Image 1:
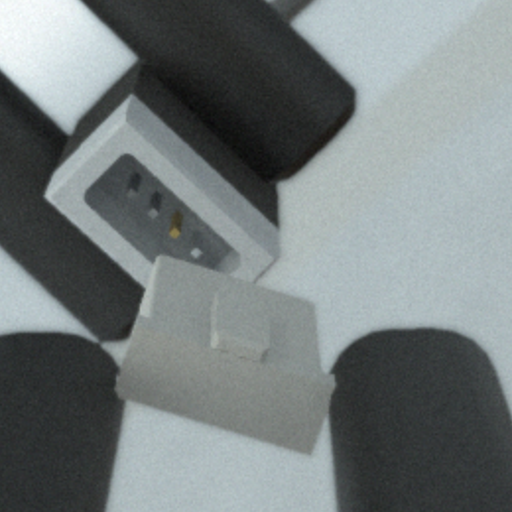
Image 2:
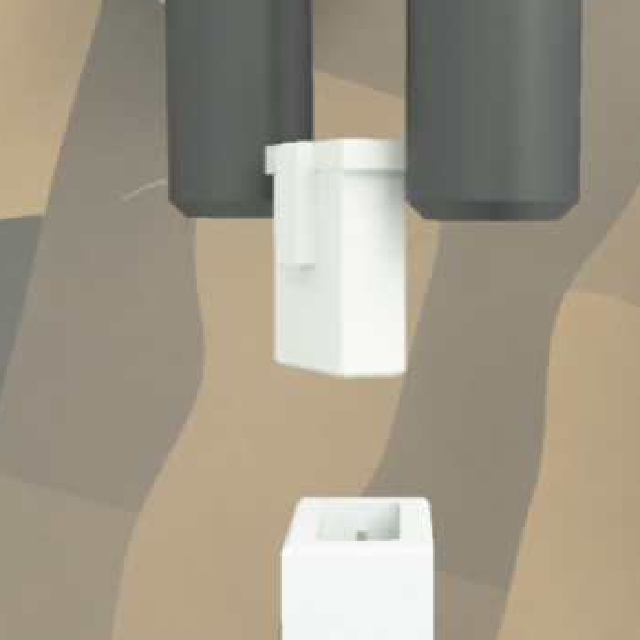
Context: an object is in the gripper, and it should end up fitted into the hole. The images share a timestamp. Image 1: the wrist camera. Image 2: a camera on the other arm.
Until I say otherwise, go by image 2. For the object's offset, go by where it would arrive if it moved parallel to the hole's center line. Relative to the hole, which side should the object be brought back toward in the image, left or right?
Right
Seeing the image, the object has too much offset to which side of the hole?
The left
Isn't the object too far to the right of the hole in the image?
No
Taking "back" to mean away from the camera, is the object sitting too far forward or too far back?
too far back
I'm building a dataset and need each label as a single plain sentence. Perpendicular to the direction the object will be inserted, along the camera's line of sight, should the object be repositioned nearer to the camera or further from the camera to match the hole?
It should be repositioned nearer to the camera.
